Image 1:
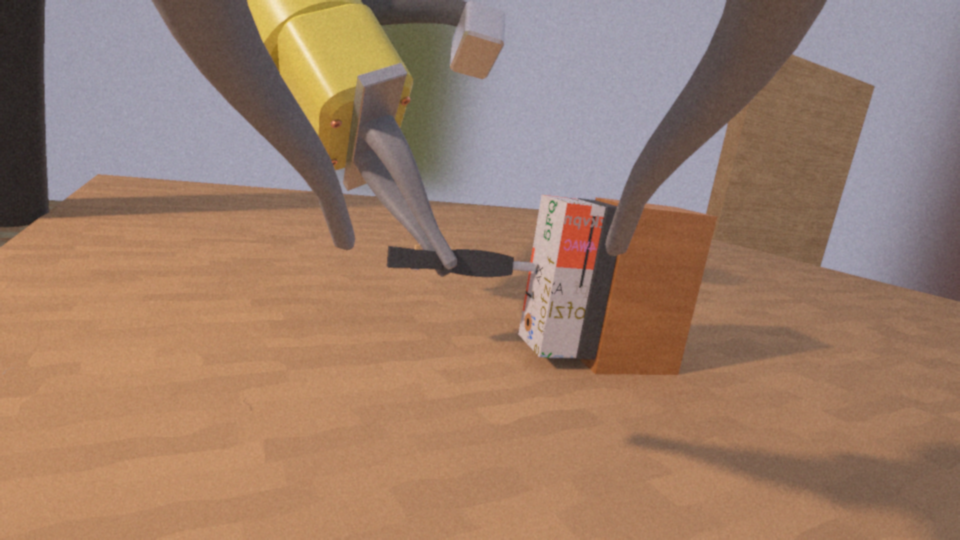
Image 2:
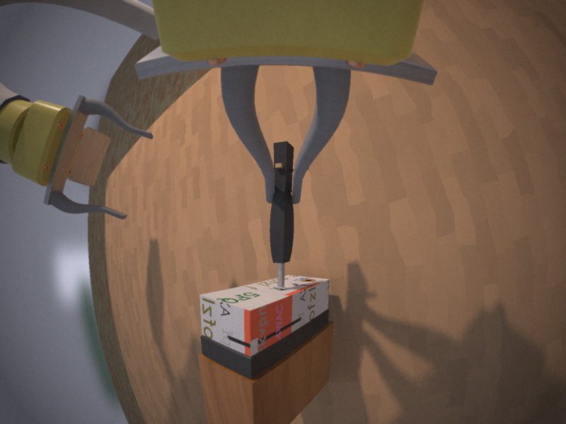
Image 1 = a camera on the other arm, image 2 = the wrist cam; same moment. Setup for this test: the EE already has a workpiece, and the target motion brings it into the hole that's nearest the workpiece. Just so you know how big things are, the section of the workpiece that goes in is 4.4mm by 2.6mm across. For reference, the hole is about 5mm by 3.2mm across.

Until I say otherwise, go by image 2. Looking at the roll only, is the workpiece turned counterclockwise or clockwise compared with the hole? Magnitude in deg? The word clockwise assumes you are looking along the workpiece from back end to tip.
Unclear from this view: somewhere between 9.0 degrees clockwise and 20.0 degrees counterclockwise. I'd look again from closer, or from another side.
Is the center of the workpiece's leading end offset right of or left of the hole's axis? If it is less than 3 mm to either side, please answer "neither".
neither
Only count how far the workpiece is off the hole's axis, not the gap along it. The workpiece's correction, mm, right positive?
1.0 mm
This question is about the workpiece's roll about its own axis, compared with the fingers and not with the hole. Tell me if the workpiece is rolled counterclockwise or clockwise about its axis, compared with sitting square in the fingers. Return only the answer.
Clockwise
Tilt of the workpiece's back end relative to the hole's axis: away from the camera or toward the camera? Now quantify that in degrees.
0.0 degrees
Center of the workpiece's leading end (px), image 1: (534, 267)
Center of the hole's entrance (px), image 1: (536, 269)
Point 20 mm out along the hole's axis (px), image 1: (498, 266)
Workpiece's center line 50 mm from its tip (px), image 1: (435, 260)
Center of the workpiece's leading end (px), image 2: (281, 286)
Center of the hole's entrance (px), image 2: (283, 289)
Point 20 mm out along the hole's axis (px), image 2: (283, 249)
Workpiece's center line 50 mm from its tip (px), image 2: (283, 185)
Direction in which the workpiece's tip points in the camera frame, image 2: [-0.02, 1.00, -0.09]
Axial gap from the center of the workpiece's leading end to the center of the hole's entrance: 1.6 mm
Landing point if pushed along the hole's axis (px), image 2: (281, 289)
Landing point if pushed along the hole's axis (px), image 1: (537, 267)
